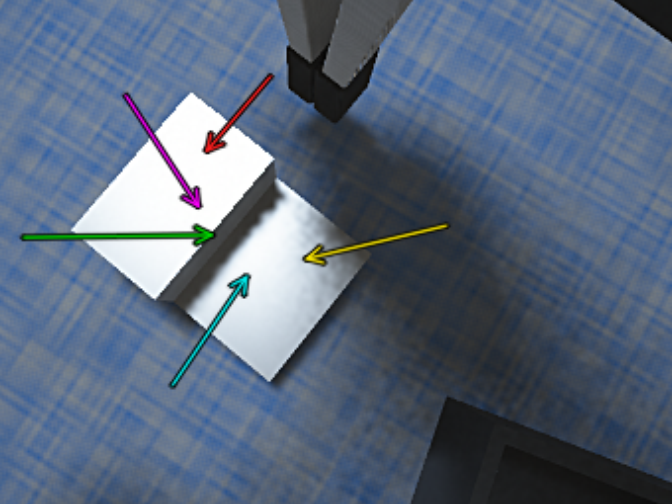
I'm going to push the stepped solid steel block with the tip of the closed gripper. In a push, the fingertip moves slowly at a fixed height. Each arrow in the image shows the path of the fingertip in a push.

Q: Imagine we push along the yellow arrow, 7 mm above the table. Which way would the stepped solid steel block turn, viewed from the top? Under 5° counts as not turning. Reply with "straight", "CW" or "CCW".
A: CW
